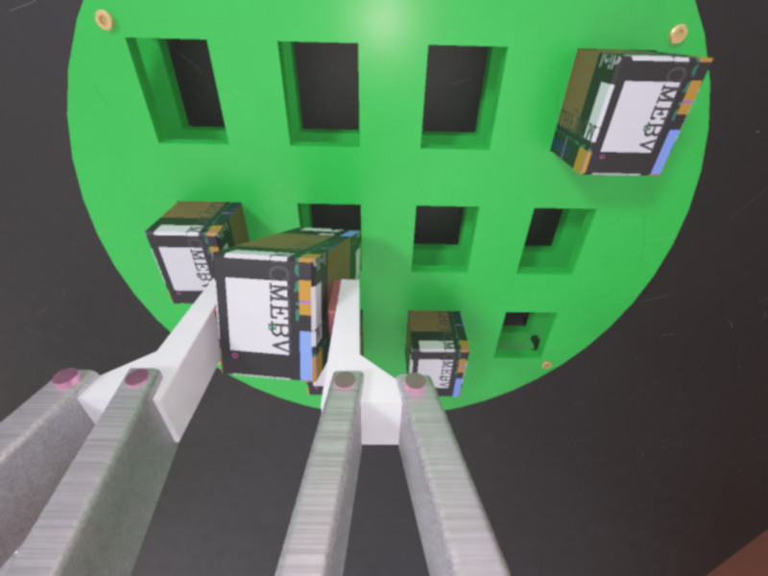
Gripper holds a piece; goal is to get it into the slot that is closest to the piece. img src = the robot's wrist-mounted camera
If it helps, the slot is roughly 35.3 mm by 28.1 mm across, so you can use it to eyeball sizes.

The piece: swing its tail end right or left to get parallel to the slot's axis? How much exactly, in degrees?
right, 12 deg
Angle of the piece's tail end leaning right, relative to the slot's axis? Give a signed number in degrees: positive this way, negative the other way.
-12
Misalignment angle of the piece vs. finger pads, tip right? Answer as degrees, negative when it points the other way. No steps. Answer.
+7
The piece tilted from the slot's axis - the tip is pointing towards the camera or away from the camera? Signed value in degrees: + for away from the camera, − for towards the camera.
+19
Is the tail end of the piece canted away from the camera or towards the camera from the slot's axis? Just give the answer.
towards
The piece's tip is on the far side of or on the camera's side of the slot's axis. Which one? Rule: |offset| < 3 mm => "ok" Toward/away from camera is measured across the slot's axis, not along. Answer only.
far side
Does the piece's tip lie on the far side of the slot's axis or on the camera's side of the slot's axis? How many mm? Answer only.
far side, 5.9 mm
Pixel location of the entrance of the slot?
[331, 239]
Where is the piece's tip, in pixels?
[329, 268]
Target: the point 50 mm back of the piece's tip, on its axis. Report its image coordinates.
[289, 299]
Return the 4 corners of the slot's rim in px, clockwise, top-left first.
[297, 203], [360, 204], [362, 271], [305, 270]
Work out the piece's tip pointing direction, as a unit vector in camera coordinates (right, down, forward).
[0.11, -0.25, 0.96]
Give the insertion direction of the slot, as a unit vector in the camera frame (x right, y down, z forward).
[0.00, -0.58, 0.81]
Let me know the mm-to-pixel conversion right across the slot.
2.2
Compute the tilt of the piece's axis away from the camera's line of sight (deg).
19 deg
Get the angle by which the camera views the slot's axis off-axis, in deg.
29 deg
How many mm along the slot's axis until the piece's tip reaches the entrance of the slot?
15.3 mm
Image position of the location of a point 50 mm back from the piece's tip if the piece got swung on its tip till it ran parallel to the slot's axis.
[311, 348]
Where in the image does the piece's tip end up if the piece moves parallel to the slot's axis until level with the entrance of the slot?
[333, 250]
